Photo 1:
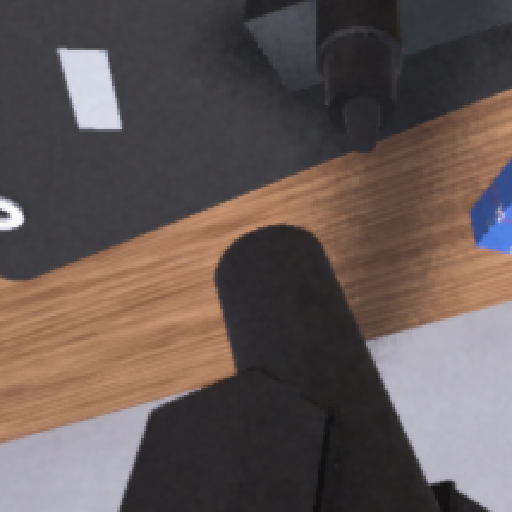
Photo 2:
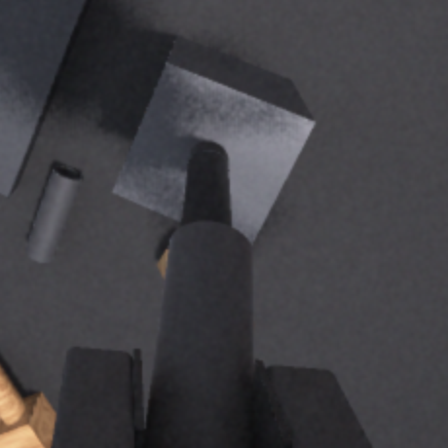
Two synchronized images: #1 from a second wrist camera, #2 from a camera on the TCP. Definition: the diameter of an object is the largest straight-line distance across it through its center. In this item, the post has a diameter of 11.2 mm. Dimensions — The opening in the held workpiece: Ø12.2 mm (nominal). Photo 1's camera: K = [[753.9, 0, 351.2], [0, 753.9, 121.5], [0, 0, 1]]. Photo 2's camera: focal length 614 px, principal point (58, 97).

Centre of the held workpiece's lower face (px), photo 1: (270, 268)
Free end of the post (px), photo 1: (363, 145)
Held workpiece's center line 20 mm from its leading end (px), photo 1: (307, 377)
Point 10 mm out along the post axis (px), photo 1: (366, 201)
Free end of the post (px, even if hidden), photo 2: (204, 298)
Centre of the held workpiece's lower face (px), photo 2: (210, 248)
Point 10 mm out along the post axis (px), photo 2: (203, 324)
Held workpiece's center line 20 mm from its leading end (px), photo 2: (204, 339)
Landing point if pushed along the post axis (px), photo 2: (210, 222)
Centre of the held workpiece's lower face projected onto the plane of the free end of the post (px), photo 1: (274, 201)
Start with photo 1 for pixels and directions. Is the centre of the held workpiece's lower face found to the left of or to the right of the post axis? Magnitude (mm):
12.9 mm left
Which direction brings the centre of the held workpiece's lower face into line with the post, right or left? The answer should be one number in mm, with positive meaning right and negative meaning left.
12.9
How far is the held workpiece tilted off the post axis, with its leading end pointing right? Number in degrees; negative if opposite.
-16
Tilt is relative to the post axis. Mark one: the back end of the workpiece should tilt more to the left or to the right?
left
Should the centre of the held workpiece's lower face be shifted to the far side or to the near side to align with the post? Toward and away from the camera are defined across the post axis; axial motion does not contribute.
Near side
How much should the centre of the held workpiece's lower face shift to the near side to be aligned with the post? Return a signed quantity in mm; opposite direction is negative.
12.7
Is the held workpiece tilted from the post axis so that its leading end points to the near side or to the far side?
Far side
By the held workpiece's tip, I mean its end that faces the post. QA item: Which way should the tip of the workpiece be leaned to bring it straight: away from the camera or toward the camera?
The tip should be leaned 15° toward the camera.
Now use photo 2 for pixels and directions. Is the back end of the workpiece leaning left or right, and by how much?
Left, 2°
